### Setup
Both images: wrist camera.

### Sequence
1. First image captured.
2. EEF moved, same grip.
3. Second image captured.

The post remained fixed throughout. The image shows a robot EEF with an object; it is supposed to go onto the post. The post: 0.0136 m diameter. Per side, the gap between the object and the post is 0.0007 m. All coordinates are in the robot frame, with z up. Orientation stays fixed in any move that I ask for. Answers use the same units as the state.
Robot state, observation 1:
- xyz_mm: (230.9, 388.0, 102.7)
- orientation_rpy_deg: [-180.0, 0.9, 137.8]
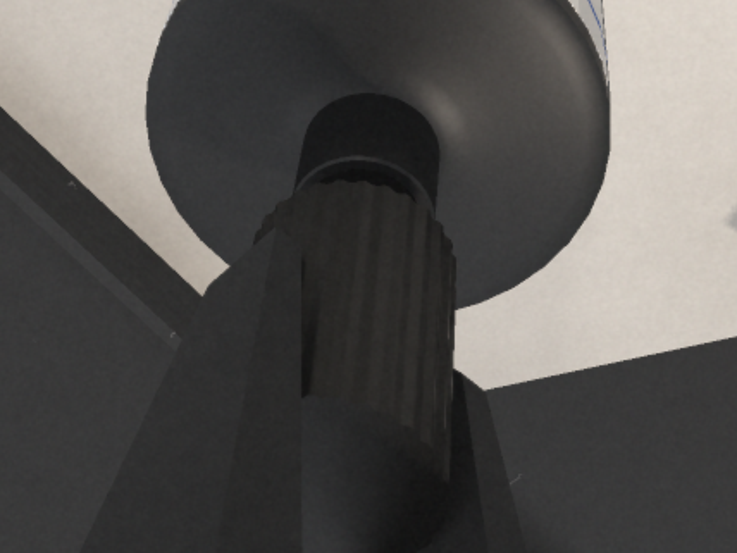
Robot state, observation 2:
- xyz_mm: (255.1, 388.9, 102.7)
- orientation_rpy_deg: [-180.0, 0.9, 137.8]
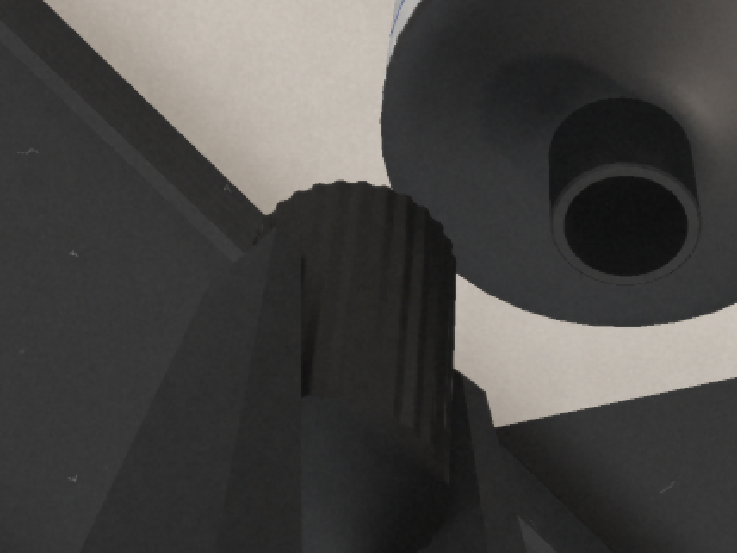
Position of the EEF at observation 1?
(230.9, 388.0, 102.7)
